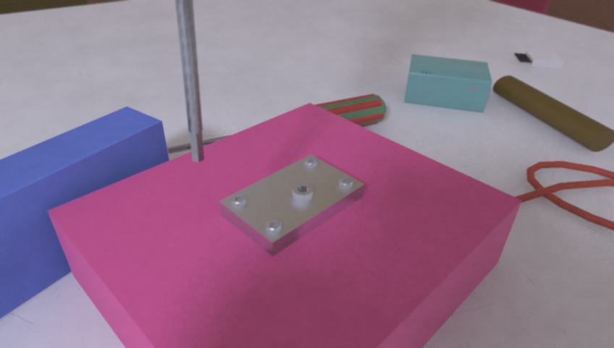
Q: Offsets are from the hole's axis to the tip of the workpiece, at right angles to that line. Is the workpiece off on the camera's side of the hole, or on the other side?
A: the camera's side
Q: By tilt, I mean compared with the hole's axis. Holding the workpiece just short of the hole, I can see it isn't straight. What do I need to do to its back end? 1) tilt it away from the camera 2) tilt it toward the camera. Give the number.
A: 1
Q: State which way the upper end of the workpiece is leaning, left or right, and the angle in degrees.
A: Right, 3 degrees
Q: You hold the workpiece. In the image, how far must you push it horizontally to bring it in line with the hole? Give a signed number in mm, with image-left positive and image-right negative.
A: -34 mm
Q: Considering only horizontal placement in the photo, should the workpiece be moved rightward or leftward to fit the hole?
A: It should be moved rightward.
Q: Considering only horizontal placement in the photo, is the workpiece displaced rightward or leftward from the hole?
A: It's displaced leftward.
